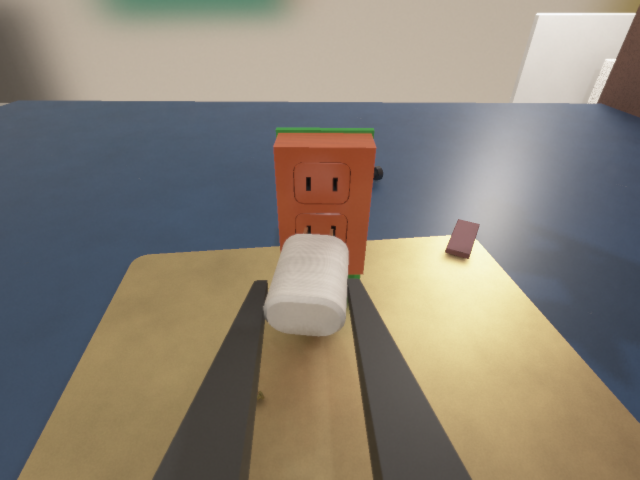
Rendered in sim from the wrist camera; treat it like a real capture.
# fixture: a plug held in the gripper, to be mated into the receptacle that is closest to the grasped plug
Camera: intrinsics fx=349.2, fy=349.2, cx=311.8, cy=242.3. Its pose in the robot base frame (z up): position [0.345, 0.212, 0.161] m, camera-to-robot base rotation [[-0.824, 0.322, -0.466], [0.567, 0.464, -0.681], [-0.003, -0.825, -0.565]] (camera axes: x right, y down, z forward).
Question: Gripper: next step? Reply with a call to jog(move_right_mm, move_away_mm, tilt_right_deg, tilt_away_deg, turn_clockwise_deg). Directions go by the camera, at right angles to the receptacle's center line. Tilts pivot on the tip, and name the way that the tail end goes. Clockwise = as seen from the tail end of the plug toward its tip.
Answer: jog(1.1, 2.5, 4, 0, 0)
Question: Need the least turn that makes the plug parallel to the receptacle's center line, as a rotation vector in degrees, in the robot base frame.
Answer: [0, 0, 4]
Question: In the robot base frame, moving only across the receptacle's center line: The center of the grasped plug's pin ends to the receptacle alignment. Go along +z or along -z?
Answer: -z
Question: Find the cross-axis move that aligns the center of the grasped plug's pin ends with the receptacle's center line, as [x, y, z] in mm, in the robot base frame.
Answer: [-0.8, 0.6, -2.5]
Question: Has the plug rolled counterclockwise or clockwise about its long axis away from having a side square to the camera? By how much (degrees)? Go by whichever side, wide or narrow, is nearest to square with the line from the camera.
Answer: 8° counterclockwise
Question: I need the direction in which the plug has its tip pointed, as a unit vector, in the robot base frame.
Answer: [-0.66, -0.75, -0.01]
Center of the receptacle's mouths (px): (321, 231)
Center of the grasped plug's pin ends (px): (318, 233)
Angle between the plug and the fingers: 8°
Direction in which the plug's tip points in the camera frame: [0.11, -0.56, 0.82]
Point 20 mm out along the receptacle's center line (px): (320, 254)
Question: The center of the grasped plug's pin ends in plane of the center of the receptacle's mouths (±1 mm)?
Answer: No
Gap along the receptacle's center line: 5.7 mm
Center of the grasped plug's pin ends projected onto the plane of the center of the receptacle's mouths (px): (319, 227)
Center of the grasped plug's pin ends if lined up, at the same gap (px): (320, 237)
